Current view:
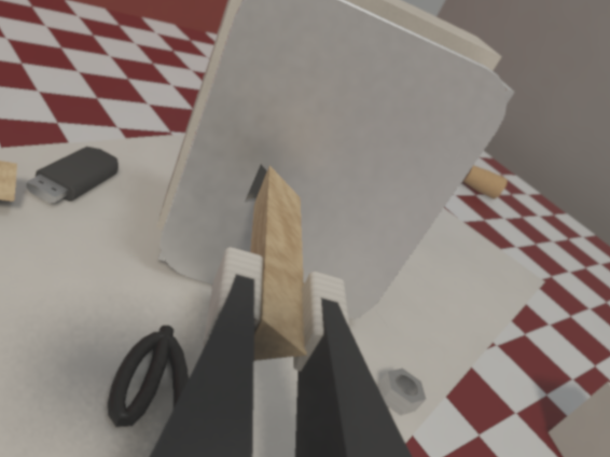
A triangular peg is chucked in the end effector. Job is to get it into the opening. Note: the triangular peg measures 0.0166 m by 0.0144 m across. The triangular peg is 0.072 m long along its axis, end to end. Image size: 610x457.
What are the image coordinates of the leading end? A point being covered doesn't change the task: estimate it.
(274, 189)

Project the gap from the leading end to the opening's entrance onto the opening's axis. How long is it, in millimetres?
12 mm

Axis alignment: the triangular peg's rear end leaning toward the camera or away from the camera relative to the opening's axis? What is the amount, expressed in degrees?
away, 2°

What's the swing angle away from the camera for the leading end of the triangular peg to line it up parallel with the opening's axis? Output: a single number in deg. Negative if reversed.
2

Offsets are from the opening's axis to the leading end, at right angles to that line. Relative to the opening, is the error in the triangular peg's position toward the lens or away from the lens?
Toward the lens

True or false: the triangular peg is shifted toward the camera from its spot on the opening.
True

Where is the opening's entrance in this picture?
(264, 187)

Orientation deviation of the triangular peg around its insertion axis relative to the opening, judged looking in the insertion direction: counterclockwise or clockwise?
counterclockwise

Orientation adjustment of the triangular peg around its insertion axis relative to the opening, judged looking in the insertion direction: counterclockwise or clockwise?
clockwise

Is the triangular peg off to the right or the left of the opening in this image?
The right

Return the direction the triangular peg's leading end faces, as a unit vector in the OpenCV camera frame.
[0.01, -0.65, 0.76]

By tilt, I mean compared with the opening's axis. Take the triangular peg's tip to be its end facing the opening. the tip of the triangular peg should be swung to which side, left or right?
left

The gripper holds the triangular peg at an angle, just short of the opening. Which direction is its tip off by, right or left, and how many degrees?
Right, 3 degrees

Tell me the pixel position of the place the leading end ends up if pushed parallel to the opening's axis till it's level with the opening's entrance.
(273, 173)

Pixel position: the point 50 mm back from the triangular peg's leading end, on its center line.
(271, 285)

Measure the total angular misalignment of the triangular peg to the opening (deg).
3°
